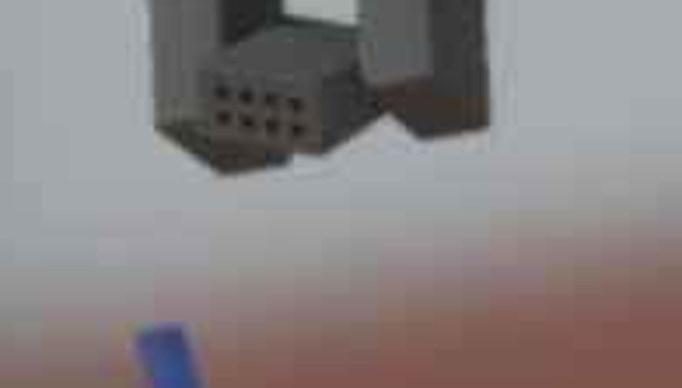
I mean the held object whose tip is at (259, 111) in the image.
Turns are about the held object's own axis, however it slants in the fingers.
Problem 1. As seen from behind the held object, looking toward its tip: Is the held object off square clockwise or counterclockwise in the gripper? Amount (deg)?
counterclockwise, 19°

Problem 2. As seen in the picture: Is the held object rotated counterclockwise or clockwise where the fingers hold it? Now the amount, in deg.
clockwise, 19°

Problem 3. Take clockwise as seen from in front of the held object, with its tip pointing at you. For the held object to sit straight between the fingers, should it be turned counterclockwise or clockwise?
counterclockwise

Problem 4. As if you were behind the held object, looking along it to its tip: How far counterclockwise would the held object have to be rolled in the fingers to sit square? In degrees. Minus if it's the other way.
-19
